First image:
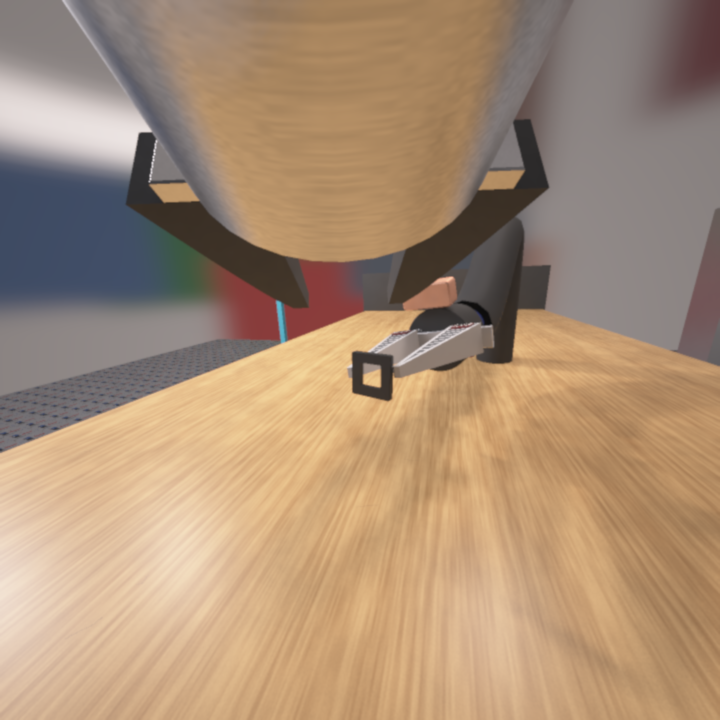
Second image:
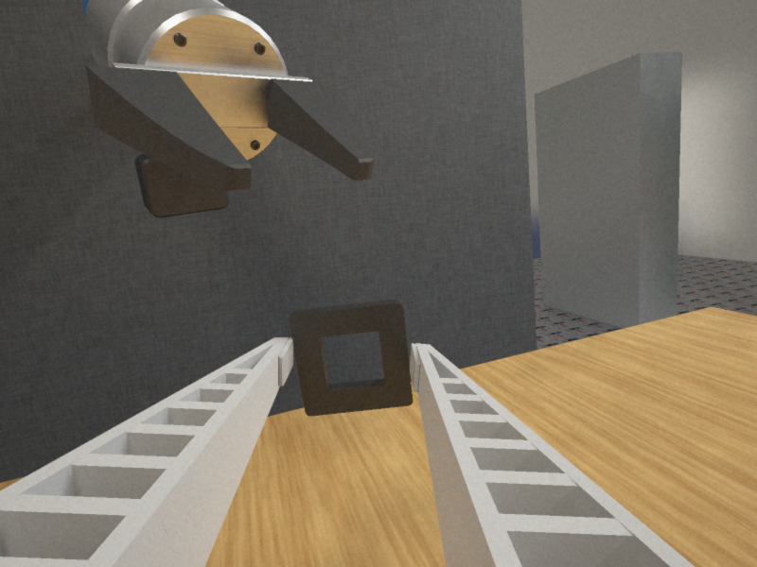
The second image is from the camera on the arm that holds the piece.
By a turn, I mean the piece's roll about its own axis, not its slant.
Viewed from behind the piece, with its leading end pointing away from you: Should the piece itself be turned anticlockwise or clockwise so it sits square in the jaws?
clockwise
